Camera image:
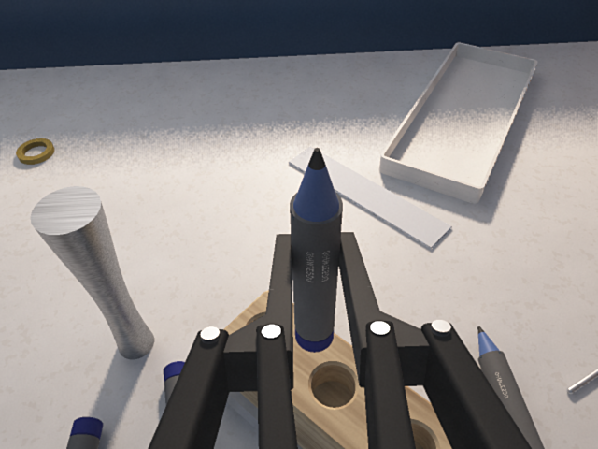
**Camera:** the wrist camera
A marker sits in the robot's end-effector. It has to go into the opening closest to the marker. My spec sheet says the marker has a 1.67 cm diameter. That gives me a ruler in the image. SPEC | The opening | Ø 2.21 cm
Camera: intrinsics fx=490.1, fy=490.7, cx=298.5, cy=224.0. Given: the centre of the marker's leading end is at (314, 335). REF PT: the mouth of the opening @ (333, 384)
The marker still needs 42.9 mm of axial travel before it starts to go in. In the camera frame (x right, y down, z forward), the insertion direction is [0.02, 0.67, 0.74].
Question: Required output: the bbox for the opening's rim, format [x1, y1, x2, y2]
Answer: [311, 363, 355, 406]
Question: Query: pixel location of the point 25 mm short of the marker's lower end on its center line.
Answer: (314, 303)
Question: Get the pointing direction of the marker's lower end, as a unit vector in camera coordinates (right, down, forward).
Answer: [0.02, 0.67, 0.74]
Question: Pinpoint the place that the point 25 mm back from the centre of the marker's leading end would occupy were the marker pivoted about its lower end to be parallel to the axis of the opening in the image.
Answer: (314, 303)
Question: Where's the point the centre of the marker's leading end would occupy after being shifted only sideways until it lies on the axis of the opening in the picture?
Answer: (337, 340)
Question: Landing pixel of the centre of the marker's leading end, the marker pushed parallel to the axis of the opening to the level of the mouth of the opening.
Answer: (313, 379)
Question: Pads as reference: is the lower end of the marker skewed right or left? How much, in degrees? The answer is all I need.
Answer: 0 deg
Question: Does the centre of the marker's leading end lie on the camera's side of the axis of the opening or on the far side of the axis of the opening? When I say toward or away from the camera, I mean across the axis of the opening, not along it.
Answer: Far side
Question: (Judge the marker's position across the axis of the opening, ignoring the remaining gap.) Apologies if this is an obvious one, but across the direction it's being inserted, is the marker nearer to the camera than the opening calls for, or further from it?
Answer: further
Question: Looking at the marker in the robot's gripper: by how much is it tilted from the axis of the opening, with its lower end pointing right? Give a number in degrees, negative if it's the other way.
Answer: 0
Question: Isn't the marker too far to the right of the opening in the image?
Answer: No
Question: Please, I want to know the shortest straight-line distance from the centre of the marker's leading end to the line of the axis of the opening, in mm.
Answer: 10.1
